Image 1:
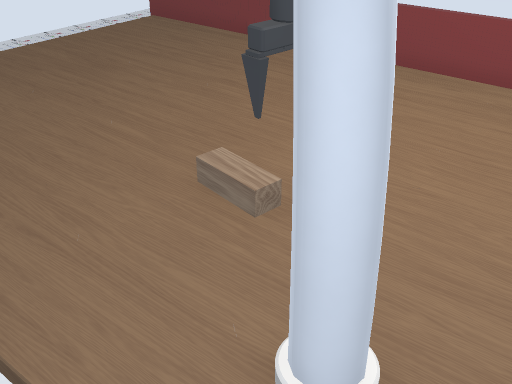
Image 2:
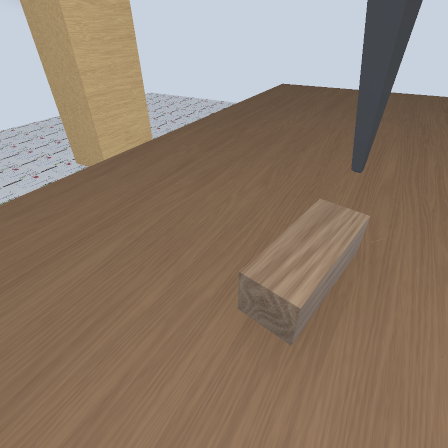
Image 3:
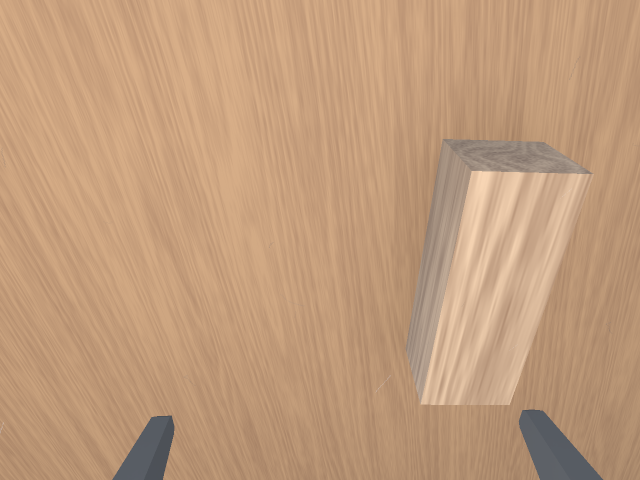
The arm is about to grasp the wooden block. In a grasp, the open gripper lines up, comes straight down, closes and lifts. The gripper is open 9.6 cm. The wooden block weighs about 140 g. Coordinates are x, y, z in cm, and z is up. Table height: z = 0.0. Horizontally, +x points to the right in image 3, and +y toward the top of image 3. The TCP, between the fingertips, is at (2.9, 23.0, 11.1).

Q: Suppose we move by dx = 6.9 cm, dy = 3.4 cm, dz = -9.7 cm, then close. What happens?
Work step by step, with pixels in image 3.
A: Open fingertips: (381, 173) and (601, 172)
Their height above the table: 1.4 cm
Way in: clear.
The fingers overlap it by 2.6 cm from their tips.
Width at the pads: 4.5 cm
Once gripped, the pads press on it head-on.
Weight: about 140 g
Center of mass: (478, 281), 5.3 cm horizontally from the middle of where it's gripped
The pads can hold that.
Answer: It's held firmly, and lifts cleanly.

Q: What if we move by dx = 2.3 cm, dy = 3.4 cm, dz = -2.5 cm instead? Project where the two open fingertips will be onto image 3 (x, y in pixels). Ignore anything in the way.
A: (258, 266) and (590, 262)

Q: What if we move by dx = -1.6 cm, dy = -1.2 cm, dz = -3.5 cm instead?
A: (160, 361) and (428, 357)

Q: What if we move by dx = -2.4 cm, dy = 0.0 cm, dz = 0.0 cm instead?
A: (85, 423) and (435, 417)
